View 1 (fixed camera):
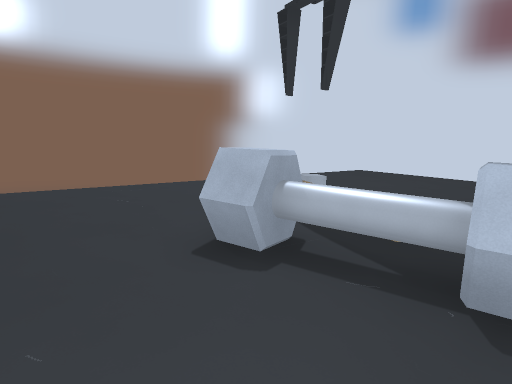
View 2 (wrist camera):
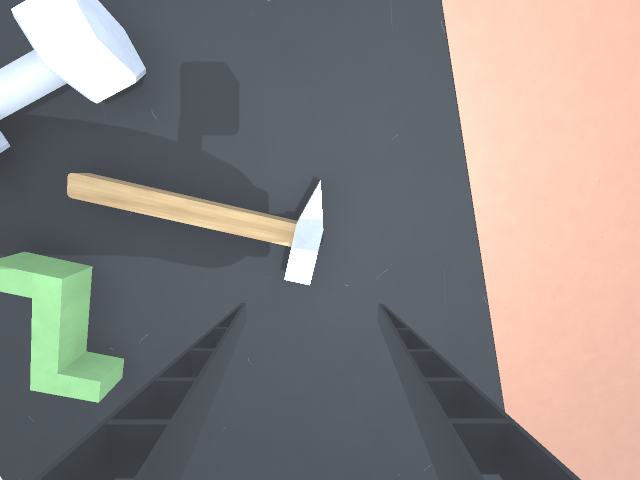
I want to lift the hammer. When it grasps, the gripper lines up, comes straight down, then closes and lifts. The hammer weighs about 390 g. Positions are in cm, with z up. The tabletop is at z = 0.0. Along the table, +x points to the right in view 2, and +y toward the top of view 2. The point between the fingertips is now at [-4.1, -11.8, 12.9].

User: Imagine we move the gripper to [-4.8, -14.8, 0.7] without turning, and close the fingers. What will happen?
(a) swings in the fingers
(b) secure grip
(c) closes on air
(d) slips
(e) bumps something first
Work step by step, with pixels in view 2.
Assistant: Open fingertips: [270, 280] and [342, 281]
Their height above the table: 0.7 cm
Way in: clear.
The fingers overlap it by 1.7 cm from their tips.
They meet a corner or a slope.
That's too steep for friction to hold.
Answer: d

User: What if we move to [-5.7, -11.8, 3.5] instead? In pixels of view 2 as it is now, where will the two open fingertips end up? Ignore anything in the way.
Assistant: [253, 259] and [335, 260]

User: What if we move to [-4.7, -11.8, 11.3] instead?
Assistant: [243, 298] and [362, 299]

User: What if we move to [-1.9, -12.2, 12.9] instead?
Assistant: [288, 317] and [417, 318]

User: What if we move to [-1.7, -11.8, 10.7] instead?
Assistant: [295, 294] and [409, 295]
